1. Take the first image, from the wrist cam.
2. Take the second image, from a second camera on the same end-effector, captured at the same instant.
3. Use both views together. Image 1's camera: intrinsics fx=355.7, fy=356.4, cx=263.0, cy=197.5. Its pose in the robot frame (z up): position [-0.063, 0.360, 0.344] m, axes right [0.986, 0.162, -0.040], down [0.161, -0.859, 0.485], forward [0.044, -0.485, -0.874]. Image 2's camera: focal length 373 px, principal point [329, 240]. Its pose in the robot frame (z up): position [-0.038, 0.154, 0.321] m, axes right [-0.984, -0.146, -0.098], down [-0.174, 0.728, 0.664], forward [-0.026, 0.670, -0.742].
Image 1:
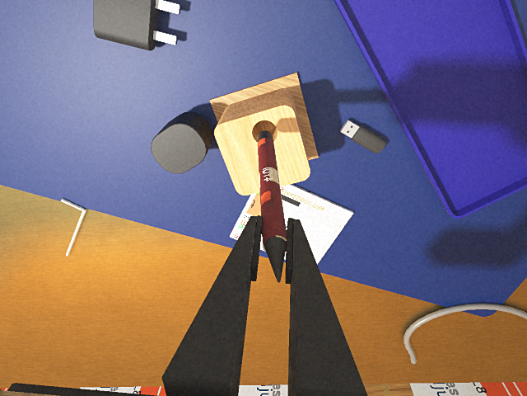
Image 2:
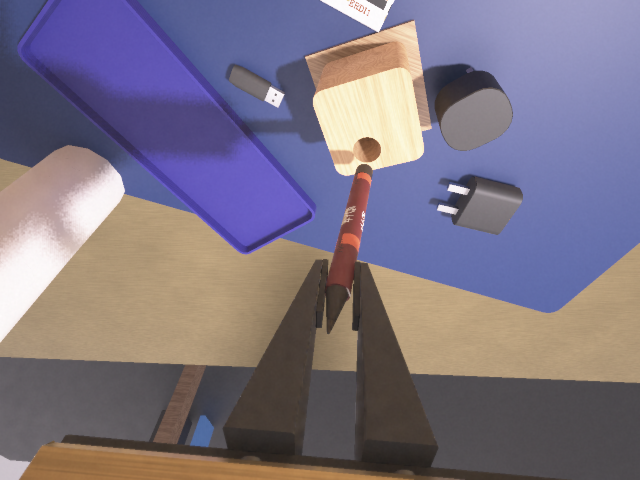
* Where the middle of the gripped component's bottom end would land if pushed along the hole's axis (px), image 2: [365, 155]

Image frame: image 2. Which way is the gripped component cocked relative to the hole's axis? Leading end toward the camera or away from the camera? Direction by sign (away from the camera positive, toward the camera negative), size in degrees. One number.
4.6

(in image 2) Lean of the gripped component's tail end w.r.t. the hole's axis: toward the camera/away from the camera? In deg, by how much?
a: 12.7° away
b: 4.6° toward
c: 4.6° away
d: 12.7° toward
b

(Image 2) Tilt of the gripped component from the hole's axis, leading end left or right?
Right

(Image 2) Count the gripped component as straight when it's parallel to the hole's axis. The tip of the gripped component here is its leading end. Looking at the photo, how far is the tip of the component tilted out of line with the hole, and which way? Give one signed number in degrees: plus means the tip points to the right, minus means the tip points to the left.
4.3°

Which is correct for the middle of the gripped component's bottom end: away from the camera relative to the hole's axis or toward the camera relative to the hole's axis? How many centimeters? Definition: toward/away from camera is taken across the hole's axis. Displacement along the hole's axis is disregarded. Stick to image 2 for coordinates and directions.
0.36 cm away

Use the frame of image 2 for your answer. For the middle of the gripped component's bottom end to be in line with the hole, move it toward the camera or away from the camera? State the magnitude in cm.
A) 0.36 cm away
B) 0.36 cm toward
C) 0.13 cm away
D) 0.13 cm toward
B
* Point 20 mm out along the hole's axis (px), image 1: [263, 142]
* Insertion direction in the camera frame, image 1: [0.04, -0.49, 0.87]
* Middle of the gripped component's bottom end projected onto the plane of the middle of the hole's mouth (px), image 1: [266, 128]
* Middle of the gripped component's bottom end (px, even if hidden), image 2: [364, 171]
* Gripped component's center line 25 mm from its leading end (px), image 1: [266, 154]
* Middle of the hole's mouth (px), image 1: [264, 132]

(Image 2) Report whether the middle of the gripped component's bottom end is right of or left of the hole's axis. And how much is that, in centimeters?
0.09 cm left
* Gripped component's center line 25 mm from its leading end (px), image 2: [360, 190]
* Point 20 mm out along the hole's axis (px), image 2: [366, 165]
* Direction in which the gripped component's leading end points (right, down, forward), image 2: [0.17, -0.60, 0.78]
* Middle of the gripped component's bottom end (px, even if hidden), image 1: [265, 137]
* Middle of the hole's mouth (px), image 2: [366, 150]

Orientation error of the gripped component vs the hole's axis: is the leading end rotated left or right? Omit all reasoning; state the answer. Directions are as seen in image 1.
Left

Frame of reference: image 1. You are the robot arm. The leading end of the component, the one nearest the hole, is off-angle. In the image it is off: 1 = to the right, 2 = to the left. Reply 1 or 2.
2
